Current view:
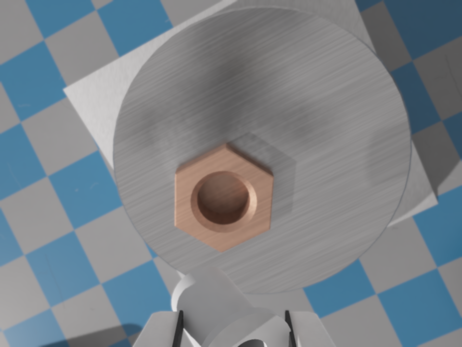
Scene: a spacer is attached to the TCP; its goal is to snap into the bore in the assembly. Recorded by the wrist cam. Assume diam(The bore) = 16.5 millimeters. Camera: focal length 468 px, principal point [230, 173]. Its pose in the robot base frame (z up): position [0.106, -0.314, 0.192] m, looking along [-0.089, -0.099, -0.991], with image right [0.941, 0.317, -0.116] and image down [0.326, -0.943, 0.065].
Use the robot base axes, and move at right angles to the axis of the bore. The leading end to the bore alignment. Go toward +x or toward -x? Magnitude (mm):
1.3 mm +x
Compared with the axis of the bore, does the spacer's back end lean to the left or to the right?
right
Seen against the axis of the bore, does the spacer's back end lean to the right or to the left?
right
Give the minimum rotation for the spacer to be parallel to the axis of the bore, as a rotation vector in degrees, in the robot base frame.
[5, -24, -6]
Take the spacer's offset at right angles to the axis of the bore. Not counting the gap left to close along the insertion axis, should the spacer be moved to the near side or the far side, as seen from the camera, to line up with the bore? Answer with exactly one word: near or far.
near
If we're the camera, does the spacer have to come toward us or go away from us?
toward us
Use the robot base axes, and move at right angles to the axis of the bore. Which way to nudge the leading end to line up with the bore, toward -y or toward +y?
+y
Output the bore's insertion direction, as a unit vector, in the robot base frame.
[-0.19, 0.19, -0.96]
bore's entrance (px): [223, 202]
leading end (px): [201, 295]
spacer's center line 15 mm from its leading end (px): [227, 330]
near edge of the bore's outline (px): [225, 176]
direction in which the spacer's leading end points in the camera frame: [-0.43, -0.31, 0.85]
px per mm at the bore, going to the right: 3.3
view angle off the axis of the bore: 21 deg
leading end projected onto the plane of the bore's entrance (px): [206, 242]
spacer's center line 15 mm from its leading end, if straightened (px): [198, 332]
